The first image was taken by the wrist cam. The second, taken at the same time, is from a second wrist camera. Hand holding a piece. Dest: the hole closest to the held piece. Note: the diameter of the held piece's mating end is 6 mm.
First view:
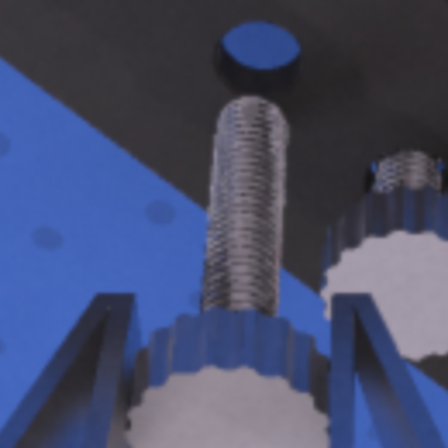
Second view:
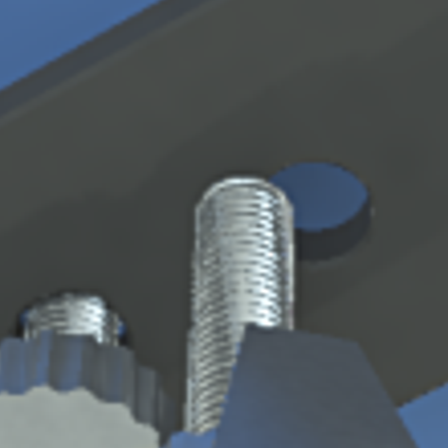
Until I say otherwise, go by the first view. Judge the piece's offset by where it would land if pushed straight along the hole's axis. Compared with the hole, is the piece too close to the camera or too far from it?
Too far
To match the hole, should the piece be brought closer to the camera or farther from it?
Closer
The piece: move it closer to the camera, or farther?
Closer
